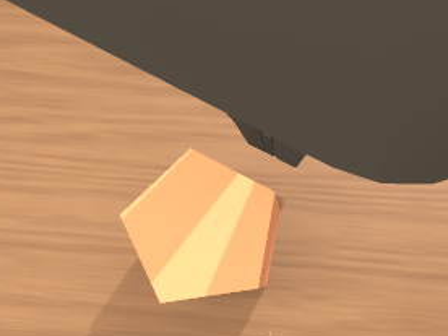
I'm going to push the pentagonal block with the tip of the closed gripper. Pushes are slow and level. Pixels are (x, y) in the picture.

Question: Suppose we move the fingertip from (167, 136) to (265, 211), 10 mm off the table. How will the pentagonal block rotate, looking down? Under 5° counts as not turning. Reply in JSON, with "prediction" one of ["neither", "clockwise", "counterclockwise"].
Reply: {"prediction": "clockwise"}
